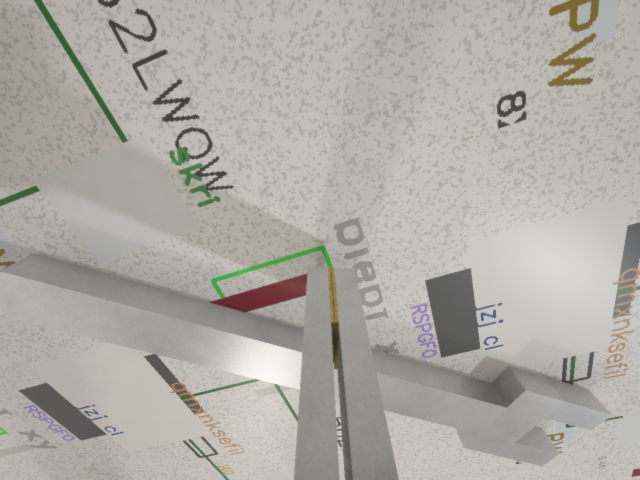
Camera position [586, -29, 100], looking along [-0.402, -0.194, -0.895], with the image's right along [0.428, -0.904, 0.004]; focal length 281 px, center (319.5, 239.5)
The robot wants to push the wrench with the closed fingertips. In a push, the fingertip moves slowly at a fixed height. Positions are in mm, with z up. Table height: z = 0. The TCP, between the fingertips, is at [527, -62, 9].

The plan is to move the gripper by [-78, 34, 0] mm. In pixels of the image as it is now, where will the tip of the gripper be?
[195, 382]

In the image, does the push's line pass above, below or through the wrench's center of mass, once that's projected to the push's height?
Above it

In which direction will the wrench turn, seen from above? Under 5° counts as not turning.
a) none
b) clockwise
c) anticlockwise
c

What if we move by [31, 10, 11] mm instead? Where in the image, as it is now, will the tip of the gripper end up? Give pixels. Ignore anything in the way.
[348, 224]

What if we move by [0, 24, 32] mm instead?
[256, 326]

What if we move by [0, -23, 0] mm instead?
[380, 307]
